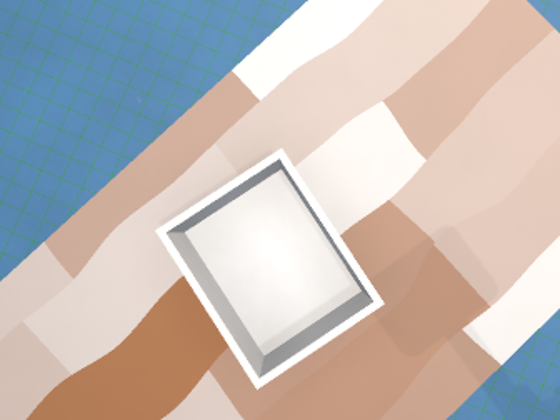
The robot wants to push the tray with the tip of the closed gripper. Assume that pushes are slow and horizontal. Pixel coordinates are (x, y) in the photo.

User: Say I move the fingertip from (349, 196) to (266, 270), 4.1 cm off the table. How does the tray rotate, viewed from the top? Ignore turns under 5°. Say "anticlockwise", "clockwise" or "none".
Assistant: none
